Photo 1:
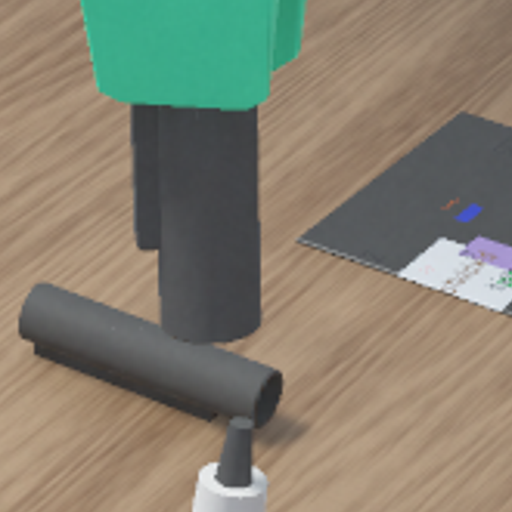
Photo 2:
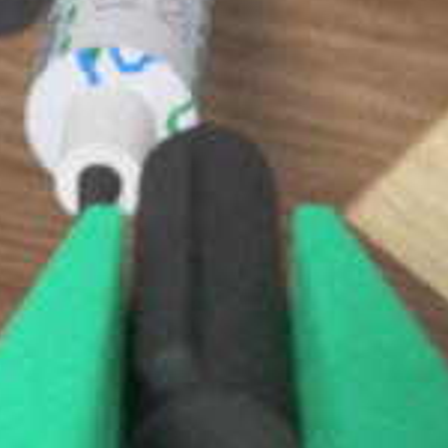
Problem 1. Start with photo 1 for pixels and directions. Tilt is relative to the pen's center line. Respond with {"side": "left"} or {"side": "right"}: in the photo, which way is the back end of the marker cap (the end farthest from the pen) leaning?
{"side": "left"}
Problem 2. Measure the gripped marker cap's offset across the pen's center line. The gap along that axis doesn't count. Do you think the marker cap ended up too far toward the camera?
No
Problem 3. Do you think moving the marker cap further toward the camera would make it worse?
No
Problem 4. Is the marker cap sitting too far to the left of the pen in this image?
Yes
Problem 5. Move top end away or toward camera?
toward
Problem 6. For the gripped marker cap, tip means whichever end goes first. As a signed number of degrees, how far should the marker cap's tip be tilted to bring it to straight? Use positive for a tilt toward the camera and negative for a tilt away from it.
-5°
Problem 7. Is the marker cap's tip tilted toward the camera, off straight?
Yes.
